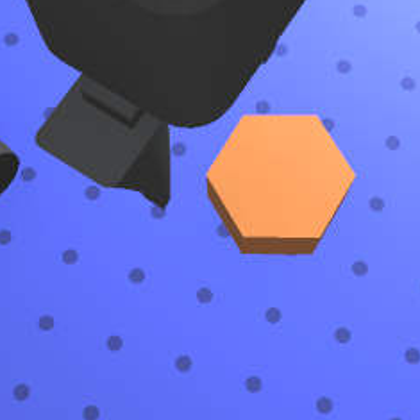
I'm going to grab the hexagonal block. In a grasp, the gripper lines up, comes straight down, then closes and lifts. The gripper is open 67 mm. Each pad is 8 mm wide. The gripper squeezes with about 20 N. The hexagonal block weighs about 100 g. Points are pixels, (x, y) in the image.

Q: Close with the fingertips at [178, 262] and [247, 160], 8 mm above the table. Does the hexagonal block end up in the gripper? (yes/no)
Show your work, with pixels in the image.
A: Way in: a finger hits the hexagonal block at [255, 146].
Answer: no
